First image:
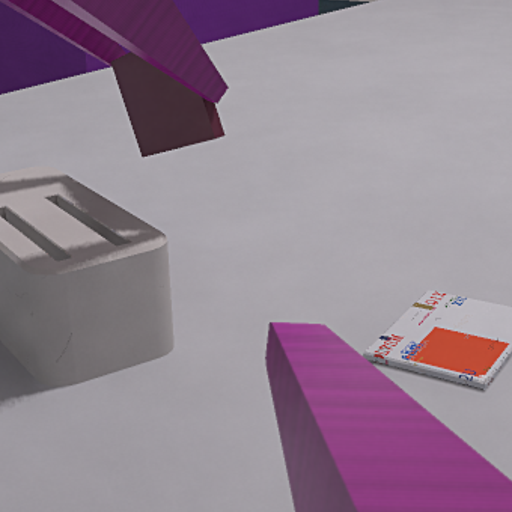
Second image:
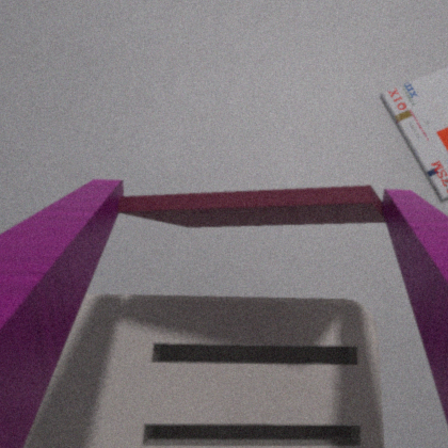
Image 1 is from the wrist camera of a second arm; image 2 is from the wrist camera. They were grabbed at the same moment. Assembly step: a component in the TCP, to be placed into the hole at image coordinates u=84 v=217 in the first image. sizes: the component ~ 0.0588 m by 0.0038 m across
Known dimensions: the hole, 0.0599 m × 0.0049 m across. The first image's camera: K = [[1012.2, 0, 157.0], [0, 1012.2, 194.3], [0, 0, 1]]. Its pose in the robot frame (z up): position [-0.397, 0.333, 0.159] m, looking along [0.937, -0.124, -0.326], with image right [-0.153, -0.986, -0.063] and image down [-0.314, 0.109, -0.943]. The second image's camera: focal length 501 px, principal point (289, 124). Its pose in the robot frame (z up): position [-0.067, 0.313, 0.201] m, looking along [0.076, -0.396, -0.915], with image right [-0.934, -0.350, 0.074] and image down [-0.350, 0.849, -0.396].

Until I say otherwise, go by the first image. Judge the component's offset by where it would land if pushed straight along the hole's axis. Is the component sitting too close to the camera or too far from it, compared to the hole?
Too far
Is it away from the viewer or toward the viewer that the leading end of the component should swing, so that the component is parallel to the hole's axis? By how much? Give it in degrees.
15° away
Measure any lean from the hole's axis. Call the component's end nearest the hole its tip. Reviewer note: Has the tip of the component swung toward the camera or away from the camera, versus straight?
The tip has swung 15° toward the camera.
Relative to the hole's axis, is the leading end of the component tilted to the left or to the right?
Right
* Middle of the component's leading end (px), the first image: (180, 147)
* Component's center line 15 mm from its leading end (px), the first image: (167, 106)
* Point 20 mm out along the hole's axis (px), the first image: (79, 162)
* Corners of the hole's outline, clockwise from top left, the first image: (44, 196), (56, 193), (130, 242), (117, 245)
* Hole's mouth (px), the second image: (256, 354)
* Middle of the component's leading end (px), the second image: (283, 218)
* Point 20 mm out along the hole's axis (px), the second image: (257, 356)
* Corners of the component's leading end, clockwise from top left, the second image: (189, 215), (386, 208), (387, 222), (189, 227)
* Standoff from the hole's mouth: 19.5 mm
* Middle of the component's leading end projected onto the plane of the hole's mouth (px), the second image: (279, 232)
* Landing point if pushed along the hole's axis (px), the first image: (183, 200)
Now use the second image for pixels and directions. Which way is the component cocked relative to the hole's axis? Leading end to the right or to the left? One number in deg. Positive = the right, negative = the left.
20
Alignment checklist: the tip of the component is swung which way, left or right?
right
